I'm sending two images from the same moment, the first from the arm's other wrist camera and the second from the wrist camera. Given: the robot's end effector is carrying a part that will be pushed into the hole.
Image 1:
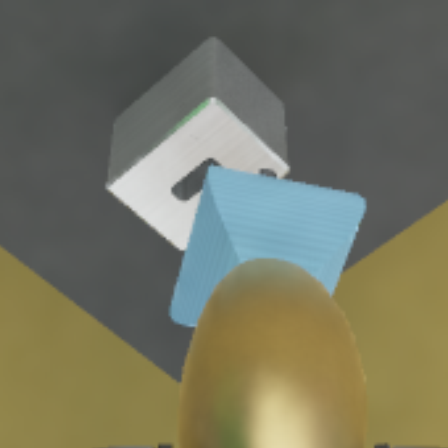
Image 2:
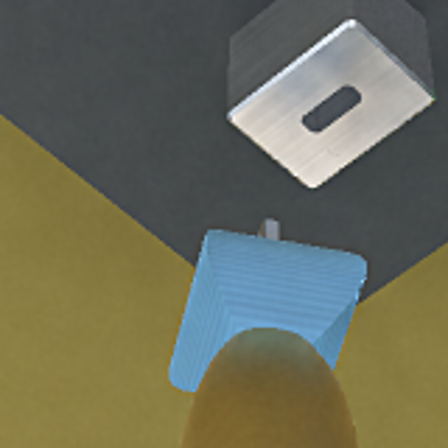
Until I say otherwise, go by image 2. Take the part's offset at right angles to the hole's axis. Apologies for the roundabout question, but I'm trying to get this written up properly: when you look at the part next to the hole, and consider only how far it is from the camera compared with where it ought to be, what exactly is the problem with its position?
It's too far from the camera
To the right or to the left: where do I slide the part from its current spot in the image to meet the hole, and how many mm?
To the right, 6.9 mm
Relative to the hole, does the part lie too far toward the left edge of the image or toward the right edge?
It lies too far toward the left edge.
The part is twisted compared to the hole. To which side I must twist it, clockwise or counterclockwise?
Clockwise
